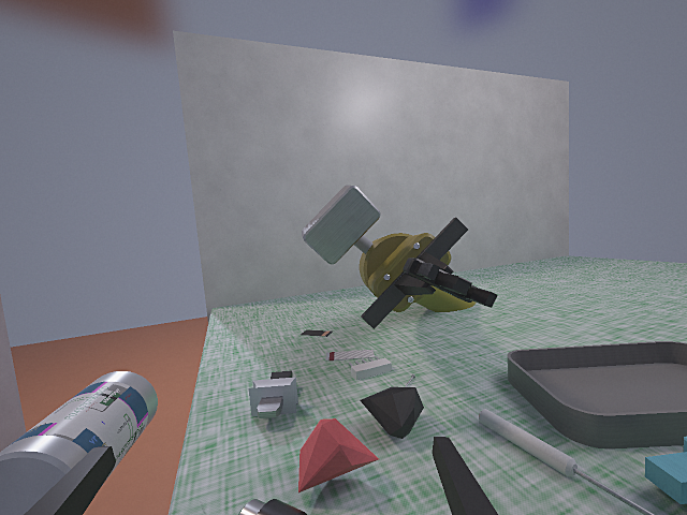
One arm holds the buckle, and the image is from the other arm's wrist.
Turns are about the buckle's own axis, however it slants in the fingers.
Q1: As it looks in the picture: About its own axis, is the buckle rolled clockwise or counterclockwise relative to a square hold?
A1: counterclockwise
